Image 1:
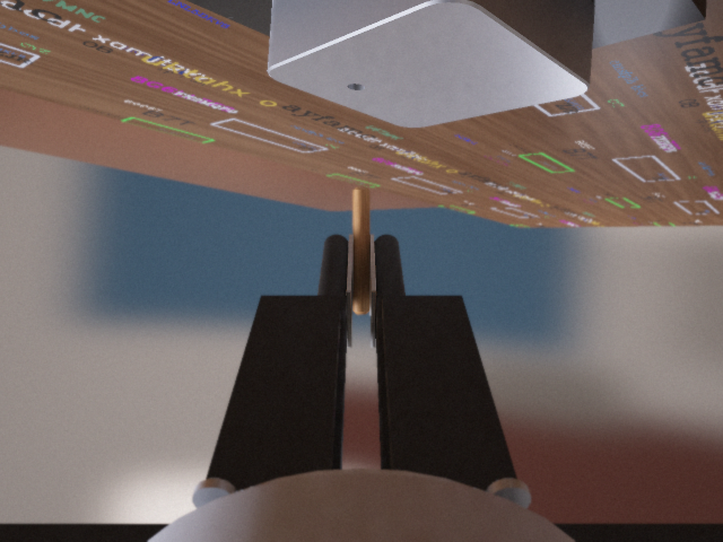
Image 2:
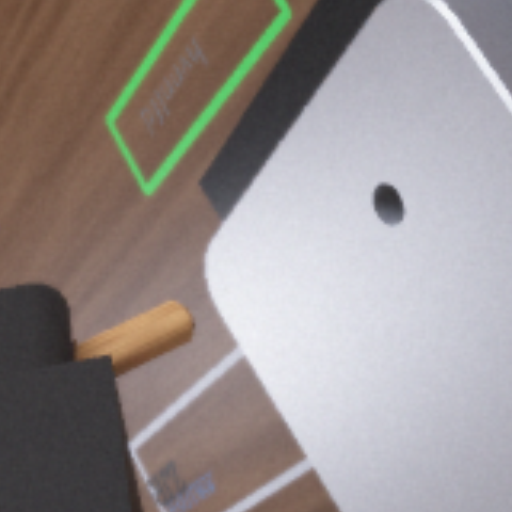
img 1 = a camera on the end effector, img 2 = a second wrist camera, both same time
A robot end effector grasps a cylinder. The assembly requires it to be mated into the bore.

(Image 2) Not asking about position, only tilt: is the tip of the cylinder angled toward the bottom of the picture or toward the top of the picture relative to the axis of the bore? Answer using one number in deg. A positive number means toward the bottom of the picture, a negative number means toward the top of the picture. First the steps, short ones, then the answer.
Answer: Tip at (185, 318)
10 mm back along its center line: (107, 356)
If it were straight, that would be at (107, 350)
The difference has a component of 5.3 px toward the bottom of the picture
At about 9.68 px/mm, that's 5.3 / 9.68 = 0.5 mm
Its rear end leans asin(0.5 / 10) = 3° that way, so its tip points toward the top of the picture
Answer: -3
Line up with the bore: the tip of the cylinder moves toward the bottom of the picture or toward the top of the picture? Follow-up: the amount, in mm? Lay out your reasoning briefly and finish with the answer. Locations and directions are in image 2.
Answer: Tip at (185, 318), bore at (388, 204)
Gap along the axis ≈ 28.7 mm
Pushed straight in, it lands at (390, 234)
Its miss has a component of 28.5 px toward the bottom of the picture
Scale that way ≈ 8.89 px/mm
Offset = 28.5 / 8.89 = 3.2 mm
Answer: 3.2 mm up
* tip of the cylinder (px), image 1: (361, 187)
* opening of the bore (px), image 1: (356, 87)
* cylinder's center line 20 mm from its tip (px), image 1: (361, 257)
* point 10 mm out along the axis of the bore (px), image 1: (353, 121)
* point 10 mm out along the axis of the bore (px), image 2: (319, 232)
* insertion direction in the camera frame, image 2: [0.85, -0.35, 0.38]
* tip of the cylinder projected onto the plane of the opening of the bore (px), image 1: (368, 87)
